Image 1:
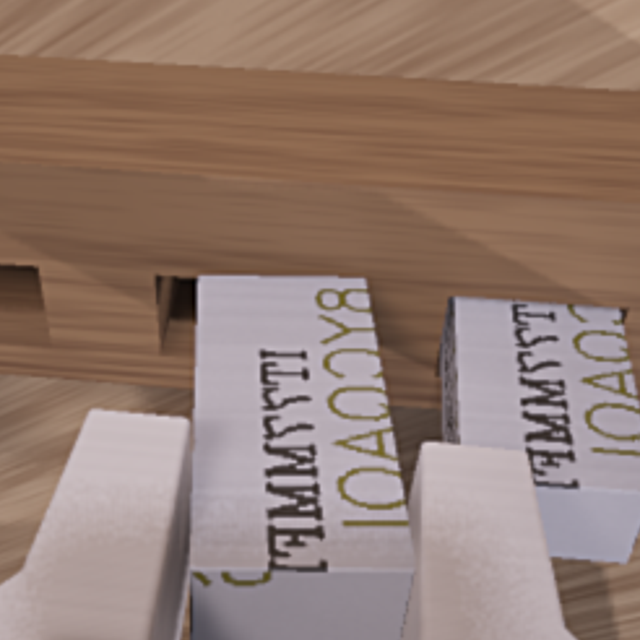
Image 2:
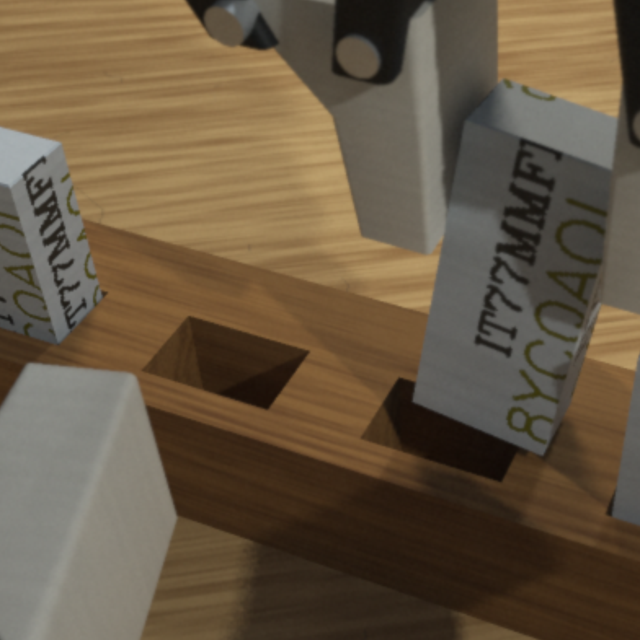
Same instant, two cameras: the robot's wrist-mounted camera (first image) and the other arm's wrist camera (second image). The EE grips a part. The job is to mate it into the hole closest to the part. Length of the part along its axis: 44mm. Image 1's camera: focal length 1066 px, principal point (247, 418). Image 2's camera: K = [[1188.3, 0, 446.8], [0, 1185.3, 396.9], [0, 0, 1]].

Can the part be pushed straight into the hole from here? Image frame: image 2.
Not yet. Swing the part's back end 8° left, pivoting on its tip. Move the part 6 mm left and 2 mm closer to the camera. Then push it straight in.
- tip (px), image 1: (279, 316)
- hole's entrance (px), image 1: (240, 322)
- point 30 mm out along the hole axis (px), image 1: (207, 513)
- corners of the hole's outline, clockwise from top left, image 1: (154, 274), (327, 287), (321, 368), (160, 355)
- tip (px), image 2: (492, 404)
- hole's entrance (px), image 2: (447, 427)
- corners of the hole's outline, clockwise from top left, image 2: (398, 376), (534, 416), (501, 482), (359, 438)
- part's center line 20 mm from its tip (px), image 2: (520, 290)
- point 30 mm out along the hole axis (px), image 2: (449, 254)
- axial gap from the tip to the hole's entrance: 3 mm
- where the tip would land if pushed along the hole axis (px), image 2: (491, 418)
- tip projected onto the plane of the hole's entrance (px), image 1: (281, 301)
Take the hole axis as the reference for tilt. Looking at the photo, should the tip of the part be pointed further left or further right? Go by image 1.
It should be pointed further right.
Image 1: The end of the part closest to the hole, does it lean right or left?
It leans left.
